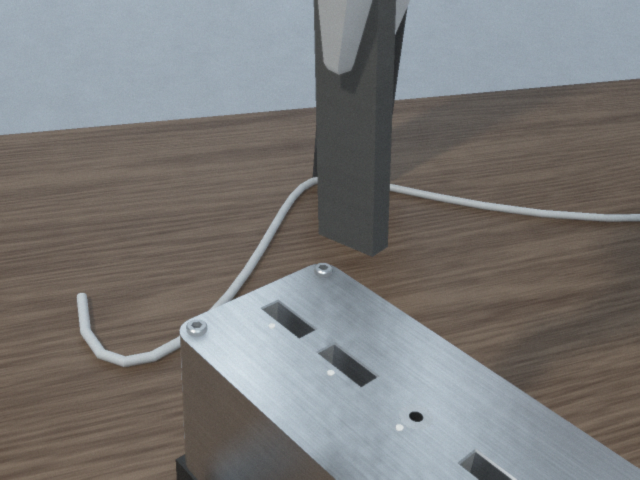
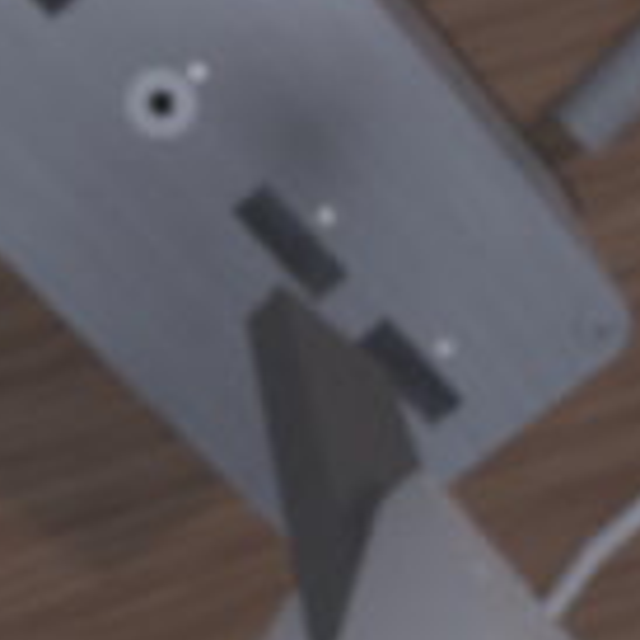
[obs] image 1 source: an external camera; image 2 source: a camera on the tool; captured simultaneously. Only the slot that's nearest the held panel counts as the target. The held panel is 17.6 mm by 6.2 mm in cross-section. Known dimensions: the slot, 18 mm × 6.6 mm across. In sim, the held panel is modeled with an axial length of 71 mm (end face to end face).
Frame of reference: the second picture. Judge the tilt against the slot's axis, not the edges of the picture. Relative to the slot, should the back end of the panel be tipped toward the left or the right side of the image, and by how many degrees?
Toward the left side, 5 degrees

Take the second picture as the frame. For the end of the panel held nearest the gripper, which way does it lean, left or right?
right

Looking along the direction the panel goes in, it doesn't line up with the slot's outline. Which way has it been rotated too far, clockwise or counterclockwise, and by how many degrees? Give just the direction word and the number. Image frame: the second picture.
counterclockwise 6

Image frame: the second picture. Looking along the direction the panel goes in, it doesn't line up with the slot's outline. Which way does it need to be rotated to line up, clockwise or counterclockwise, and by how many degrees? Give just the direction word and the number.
clockwise 6

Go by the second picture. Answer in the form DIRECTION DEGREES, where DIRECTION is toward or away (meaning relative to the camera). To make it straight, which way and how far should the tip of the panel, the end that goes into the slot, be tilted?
away 2

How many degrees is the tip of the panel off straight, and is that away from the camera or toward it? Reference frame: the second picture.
2°, toward the camera

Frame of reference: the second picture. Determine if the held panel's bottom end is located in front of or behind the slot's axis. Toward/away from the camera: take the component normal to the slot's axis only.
In front

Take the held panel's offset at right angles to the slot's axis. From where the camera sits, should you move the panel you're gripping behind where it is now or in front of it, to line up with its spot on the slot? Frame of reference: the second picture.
Behind
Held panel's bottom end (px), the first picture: (352, 241)
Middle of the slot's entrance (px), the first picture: (347, 363)
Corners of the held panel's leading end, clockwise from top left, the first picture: (318, 234), (334, 225), (387, 247), (372, 257)
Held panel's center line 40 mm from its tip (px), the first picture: (353, 88)
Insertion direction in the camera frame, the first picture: [-0.07, 0.85, 0.53]
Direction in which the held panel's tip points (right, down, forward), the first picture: [0.02, 0.86, 0.50]
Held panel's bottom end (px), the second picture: (318, 345)
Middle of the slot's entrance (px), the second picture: (290, 245)
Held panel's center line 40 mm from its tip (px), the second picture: (365, 513)
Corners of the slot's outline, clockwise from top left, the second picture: (230, 213), (265, 183), (349, 276), (314, 304)
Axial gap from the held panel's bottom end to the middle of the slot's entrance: 43.1 mm
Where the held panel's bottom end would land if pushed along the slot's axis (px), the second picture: (309, 229)
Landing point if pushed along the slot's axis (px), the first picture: (338, 368)

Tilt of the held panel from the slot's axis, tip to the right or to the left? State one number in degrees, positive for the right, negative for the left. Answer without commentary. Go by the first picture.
5

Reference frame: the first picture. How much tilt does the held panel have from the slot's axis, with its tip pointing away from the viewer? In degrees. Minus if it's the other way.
-1
